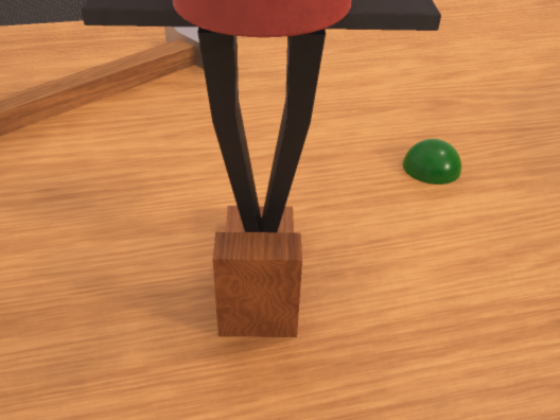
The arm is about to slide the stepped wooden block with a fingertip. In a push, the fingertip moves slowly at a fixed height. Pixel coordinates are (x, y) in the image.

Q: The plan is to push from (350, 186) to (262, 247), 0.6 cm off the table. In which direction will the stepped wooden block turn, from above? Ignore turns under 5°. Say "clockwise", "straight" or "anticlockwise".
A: anticlockwise
